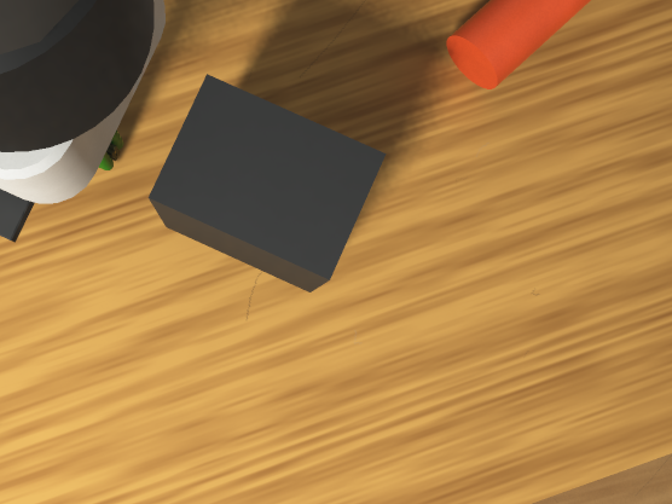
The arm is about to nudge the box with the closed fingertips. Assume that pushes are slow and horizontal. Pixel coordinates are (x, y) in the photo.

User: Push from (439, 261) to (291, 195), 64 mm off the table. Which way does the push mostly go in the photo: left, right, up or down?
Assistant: left

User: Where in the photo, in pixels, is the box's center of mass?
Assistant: (263, 194)

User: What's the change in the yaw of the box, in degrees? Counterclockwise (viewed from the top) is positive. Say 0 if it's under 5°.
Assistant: 0
